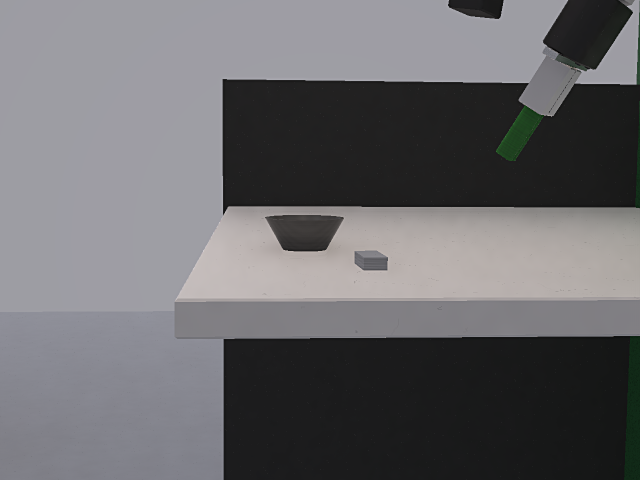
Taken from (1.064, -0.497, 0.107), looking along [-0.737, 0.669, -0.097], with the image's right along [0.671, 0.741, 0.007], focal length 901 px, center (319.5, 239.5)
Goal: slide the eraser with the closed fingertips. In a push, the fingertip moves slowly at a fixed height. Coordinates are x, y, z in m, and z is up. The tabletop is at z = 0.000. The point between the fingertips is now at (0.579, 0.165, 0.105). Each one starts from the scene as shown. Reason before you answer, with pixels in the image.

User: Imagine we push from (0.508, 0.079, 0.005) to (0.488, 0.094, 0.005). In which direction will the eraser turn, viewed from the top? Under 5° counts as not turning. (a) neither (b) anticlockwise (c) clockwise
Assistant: Center of mass: (370, 260)
Path: (379, 267) to (374, 263)
The line of the push goes through the center of mass.
That leaves almost no lever to turn it.
Answer: a

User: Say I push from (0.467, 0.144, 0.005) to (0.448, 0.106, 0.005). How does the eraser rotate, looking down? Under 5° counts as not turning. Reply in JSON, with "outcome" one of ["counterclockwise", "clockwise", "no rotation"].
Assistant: Center of mass: (370, 260)
Path: (395, 258) to (353, 259)
Looking along the push, its line passes 0.020 m right of the center of mass.
Pushing on the right turns it counterclockwise.
Answer: {"outcome": "counterclockwise"}

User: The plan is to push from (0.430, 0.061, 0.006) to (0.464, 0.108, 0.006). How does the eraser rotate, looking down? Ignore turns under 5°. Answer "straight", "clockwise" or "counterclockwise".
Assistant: Center of mass: (370, 260)
Path: (306, 260) to (367, 259)
Looking along the push, its line passes 0.006 m left of the center of mass.
Pushing on the left turns it clockwise.
Answer: clockwise

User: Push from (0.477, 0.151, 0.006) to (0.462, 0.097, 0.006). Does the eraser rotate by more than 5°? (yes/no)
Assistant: Center of mass: (370, 260)
Path: (407, 257) to (357, 259)
Looking along the push, its line passes 0.005 m right of the center of mass.
Pushing on the right turns it counterclockwise.
Answer: yes

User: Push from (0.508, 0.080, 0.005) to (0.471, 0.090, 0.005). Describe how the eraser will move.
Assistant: Center of mass: (370, 260)
Path: (379, 267) to (359, 263)
Looking along the push, its line passes 0.015 m left of the center of mass.
Pushing on the left turns it clockwise.
Answer: It slides, and turns clockwise by about 25° (seen from above).
